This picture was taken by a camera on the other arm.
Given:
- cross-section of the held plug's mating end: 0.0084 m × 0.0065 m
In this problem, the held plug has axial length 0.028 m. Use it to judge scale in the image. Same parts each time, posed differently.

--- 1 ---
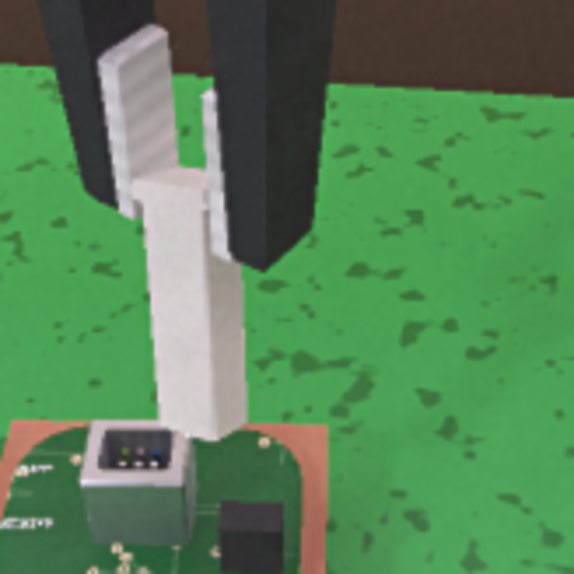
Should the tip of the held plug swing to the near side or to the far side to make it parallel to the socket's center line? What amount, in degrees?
Far side, 20 degrees
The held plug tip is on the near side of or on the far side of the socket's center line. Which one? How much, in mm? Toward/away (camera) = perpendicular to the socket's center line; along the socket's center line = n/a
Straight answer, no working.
Near side, 5.8 mm
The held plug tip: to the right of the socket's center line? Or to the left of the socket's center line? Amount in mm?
Right, 8.4 mm
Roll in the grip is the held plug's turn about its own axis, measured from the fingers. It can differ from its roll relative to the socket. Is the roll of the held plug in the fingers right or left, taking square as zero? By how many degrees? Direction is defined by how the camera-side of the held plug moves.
Left, 2 degrees
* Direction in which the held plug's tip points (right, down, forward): [0.06, 0.86, 0.50]

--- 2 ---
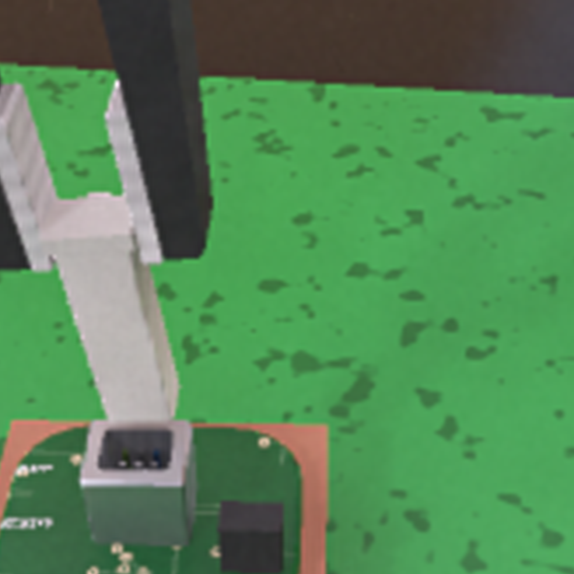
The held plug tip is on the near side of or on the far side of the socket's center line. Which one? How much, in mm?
Far side, 4.3 mm
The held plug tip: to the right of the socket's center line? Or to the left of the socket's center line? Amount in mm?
Right, 1.9 mm
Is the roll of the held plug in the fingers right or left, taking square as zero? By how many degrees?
0 degrees
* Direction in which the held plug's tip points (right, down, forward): [0.18, 0.62, 0.76]

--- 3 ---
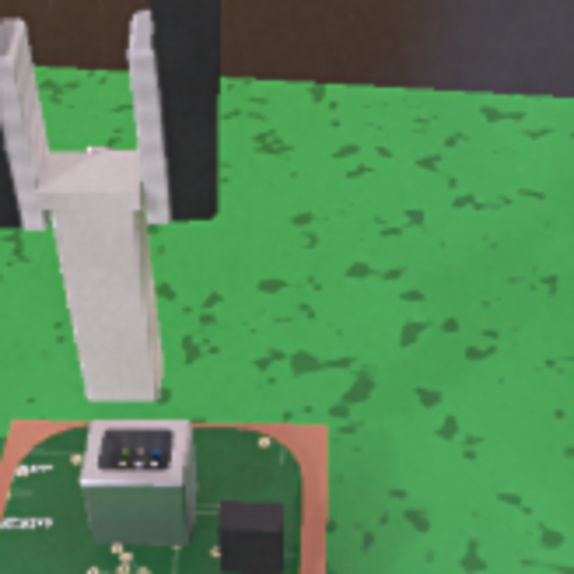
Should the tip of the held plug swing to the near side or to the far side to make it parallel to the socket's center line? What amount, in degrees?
0 degrees
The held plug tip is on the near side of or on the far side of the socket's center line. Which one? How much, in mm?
Far side, 0.1 mm
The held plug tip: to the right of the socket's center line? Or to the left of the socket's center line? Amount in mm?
0.0 mm
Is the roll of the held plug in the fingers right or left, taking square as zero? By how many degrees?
Left, 4 degrees
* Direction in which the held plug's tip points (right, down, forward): [0.07, 0.63, 0.77]

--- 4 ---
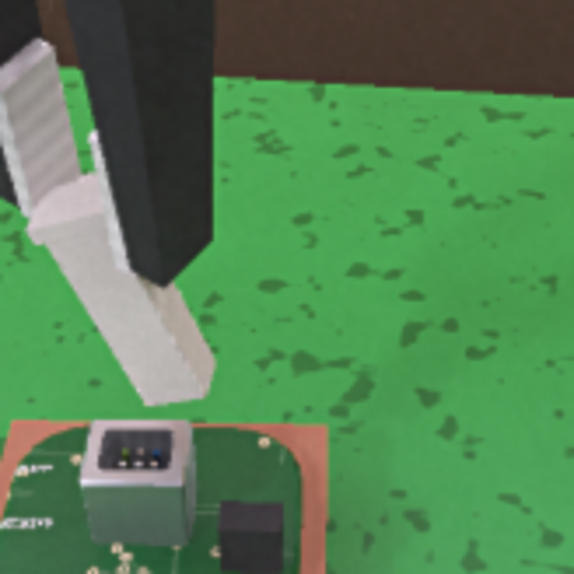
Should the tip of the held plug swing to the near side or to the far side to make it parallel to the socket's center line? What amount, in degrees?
Far side, 4 degrees
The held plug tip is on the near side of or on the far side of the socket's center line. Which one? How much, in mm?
Far side, 3.8 mm
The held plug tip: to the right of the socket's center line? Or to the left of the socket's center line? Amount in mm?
Right, 6.7 mm
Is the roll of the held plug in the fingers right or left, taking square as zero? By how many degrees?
Right, 29 degrees
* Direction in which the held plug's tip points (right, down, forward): [0.40, 0.60, 0.69]

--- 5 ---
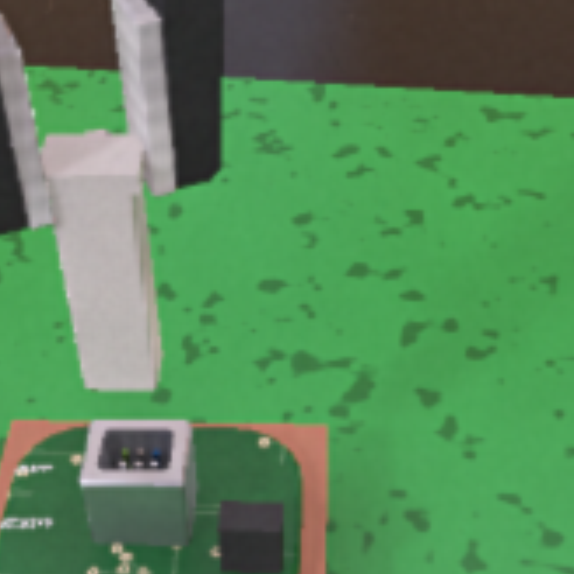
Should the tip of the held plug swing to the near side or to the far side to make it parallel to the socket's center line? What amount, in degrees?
0 degrees
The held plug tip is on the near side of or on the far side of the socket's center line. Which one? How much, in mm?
0.0 mm
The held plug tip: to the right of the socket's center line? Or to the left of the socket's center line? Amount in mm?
0.0 mm
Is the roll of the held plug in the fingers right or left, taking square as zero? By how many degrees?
Left, 24 degrees
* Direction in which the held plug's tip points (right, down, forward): [0.07, 0.63, 0.77]

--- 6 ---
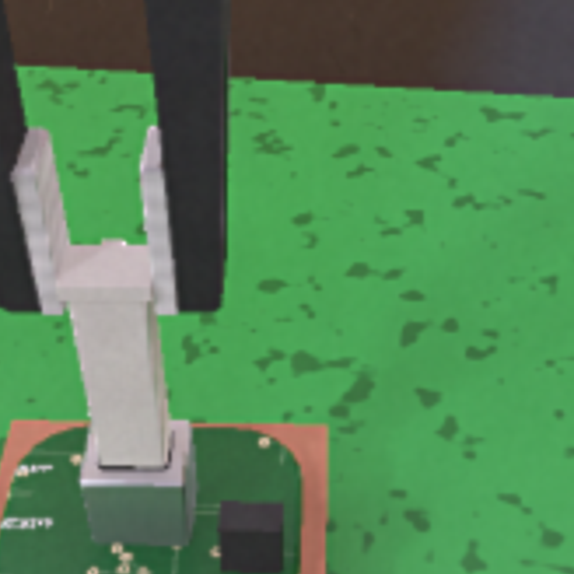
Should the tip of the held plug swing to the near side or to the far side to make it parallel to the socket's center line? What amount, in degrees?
0 degrees
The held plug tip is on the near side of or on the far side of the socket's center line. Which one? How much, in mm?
0.0 mm
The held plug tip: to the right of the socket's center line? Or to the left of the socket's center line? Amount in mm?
0.0 mm
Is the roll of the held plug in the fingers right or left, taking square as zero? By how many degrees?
0 degrees
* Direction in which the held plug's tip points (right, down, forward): [0.07, 0.63, 0.77]

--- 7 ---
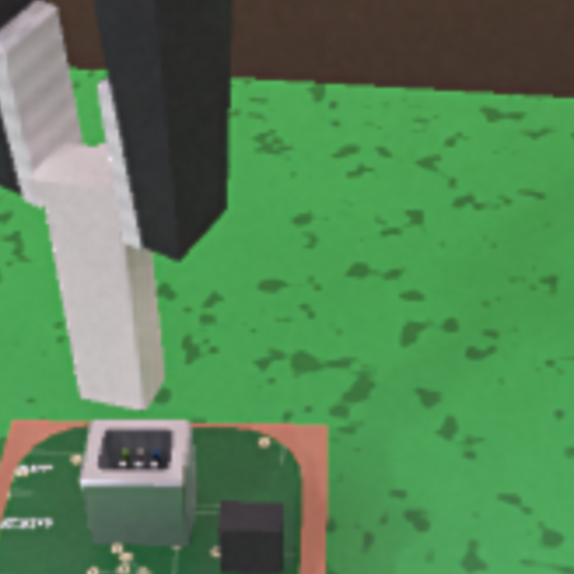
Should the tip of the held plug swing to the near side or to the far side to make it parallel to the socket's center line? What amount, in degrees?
Far side, 3 degrees
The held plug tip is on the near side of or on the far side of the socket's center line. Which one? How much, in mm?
Near side, 1.5 mm
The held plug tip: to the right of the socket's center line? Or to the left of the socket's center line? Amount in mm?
Left, 0.4 mm
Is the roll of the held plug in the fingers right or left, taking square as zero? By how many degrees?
Right, 14 degrees
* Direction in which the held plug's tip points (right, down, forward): [0.07, 0.67, 0.74]

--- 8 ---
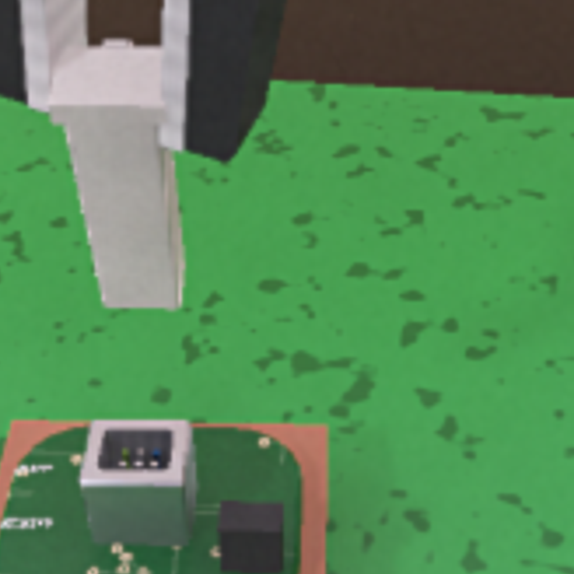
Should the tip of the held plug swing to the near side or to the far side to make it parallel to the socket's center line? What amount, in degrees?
Near side, 13 degrees
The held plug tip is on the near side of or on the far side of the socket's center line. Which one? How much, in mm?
Far side, 0.9 mm
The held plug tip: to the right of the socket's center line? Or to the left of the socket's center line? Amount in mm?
Right, 3.7 mm
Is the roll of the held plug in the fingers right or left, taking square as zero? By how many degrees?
Right, 17 degrees
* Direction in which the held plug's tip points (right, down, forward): [0.07, 0.44, 0.90]
